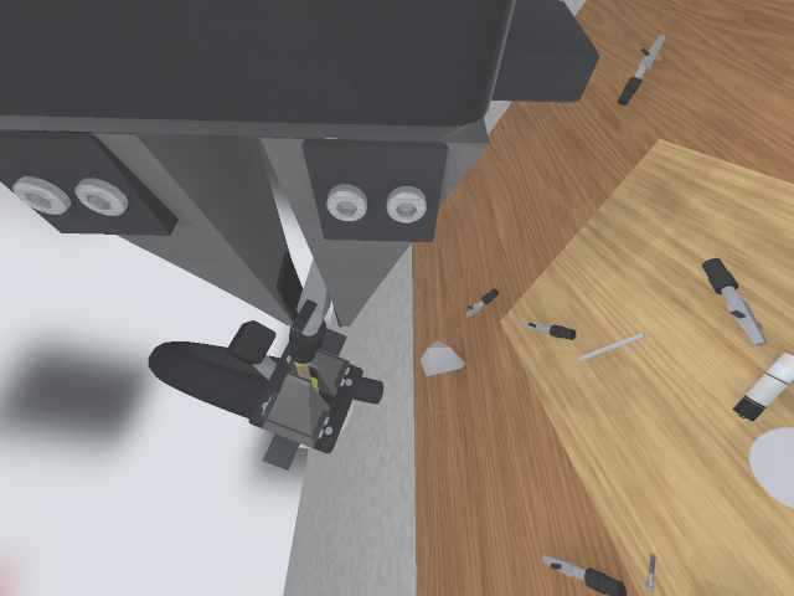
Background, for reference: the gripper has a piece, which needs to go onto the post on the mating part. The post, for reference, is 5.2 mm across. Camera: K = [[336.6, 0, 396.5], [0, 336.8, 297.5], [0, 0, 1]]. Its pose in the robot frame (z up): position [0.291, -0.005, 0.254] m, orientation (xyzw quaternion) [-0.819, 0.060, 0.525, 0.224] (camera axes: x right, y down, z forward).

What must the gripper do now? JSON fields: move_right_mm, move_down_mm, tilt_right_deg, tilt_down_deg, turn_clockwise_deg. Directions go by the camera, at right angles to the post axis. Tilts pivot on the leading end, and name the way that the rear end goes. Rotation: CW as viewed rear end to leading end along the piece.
{"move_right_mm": -1.5, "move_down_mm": 1.4, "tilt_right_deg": -8, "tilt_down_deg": 6, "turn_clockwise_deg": 0}
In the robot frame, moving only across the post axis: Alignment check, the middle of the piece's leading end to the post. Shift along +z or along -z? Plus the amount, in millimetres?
1 mm +z
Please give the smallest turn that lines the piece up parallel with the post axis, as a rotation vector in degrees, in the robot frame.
[2, -7, -7]
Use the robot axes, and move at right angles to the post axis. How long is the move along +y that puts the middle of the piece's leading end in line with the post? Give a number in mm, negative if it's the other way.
-2
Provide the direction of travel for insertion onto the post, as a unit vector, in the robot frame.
[-0.96, 0.00, -0.27]
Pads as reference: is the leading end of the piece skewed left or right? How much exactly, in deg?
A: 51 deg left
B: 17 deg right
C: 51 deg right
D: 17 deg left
D
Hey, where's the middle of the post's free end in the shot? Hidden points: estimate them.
(300, 360)
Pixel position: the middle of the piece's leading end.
(302, 351)
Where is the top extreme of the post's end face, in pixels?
(301, 354)
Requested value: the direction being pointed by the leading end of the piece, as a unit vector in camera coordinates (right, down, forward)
[-0.32, 0.49, 0.81]
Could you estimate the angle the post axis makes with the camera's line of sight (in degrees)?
14
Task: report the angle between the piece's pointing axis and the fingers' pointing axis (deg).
18
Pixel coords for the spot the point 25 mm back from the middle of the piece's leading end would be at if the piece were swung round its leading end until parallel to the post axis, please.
(298, 331)
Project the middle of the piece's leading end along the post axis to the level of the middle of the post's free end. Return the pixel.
(304, 357)
